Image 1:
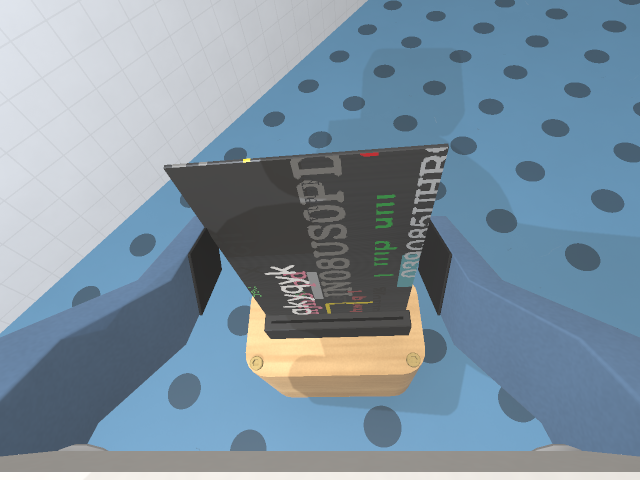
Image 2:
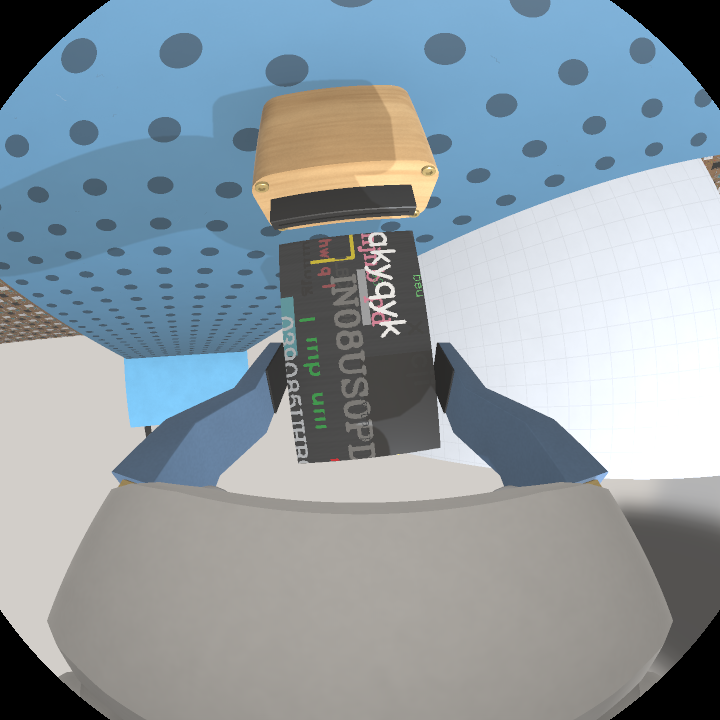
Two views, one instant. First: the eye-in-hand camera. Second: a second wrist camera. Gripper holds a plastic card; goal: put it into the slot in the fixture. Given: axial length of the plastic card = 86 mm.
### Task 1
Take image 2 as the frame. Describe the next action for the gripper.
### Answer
It's lined up and straight, so push it straight in.
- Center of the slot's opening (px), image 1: (336, 320)
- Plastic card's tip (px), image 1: (334, 312)
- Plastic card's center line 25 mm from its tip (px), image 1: (329, 286)
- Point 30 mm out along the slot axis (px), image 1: (330, 291)
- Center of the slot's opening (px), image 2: (343, 216)
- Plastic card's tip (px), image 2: (345, 235)
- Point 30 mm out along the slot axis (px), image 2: (350, 282)
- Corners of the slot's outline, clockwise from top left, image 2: (281, 224), (406, 211), (406, 212), (281, 225)
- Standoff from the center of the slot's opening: 9.6 mm
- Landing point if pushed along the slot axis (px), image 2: (343, 215)
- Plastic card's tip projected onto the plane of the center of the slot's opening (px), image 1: (336, 320)
